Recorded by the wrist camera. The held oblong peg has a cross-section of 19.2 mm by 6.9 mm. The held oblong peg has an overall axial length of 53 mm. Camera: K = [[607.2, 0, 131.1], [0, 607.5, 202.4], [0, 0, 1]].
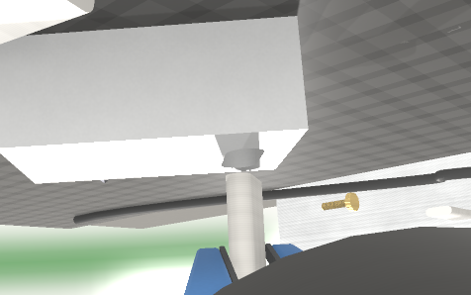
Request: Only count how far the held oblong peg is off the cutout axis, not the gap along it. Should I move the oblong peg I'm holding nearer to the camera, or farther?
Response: I should move it nearer.
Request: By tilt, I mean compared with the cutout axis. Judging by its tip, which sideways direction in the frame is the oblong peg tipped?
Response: Right
